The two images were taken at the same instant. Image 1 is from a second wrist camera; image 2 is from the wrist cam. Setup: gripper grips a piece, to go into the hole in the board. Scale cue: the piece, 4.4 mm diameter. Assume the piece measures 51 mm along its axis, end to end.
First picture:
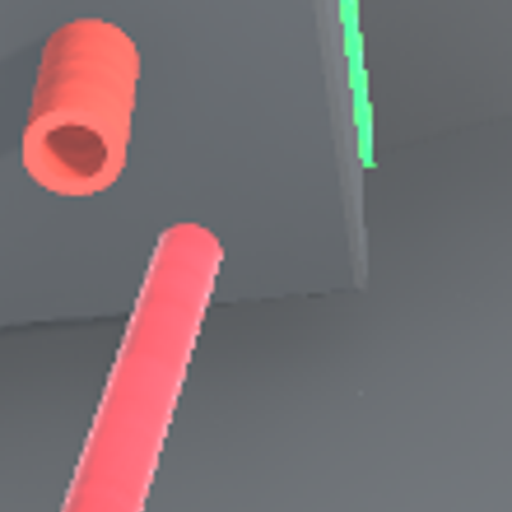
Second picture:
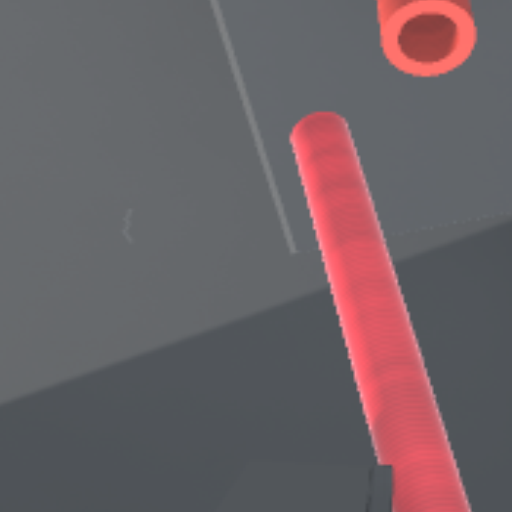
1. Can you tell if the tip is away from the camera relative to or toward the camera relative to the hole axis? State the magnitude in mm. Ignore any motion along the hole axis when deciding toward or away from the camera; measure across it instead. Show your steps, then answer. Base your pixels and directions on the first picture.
The first picture: tip at (189, 250), hole at (73, 152)
The second picture: tip at (320, 135), hole at (428, 38)
Let g be the gap along the axis, d the offset away from the first picture's camera, and s the offset to the right in the first picture
s ≈ 9.2 mm
In the first picture it looks 5.2 mm out along the axis: 0.56 g + 0.83 d - 0.05 s = 5.2
In the second picture it looks 5.8 mm out along the axis: 0.59 g - 0.78 d - 0.2 s = 5.8
Solving: g = 11.6 mm, d = -1.0 mm
Answer: Toward, 1.0 mm
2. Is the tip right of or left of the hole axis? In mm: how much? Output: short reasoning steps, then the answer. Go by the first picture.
Tip at (189, 250), hole at (73, 152)
Gap along the axis ≈ 11.7 mm
Pushed straight in, it lands at (198, 157)
Its miss has a component of 124.3 px right
Scale that way ≈ 13.5 px/mm
Offset = 124.3 / 13.5 = 9.2 mm
Answer: Right, 9.2 mm
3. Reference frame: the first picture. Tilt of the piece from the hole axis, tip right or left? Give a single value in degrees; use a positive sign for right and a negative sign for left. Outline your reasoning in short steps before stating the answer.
Tip at (189, 250)
20 mm back along its center line: (124, 442)
If it were straight, that would be at (171, 444)
The difference has a component of 46.2 px left
At about 16.45 px/mm, that's 46.2 / 16.45 = 2.8 mm
Its tail end leans asin(2.8 / 20) = 8° that way, so its tip points right
Answer: +8
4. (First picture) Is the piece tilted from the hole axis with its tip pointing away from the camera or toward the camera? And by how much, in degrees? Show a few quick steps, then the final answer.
If it were straight, the piece would be seen about 36° from end-on
It's seen about 38° from end-on
Its tail end leans 38 - 36 = 2° away from the camera, so its tip points toward the camera
Answer: Toward, 2°
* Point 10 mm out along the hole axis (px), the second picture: (441, 115)
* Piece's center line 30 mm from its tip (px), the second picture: (410, 440)
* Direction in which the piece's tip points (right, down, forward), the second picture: [-0.20, -0.60, 0.77]
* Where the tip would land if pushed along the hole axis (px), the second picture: (314, 42)
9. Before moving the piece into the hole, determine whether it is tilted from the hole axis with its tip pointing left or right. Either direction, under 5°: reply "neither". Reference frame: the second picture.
Left
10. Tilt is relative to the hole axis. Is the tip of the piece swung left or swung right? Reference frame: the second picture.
It's swung left.
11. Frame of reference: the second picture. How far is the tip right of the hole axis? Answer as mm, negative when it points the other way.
-9.2
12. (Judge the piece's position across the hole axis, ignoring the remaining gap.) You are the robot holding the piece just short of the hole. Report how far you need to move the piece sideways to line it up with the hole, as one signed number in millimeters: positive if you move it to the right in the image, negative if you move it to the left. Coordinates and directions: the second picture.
+9.2 mm
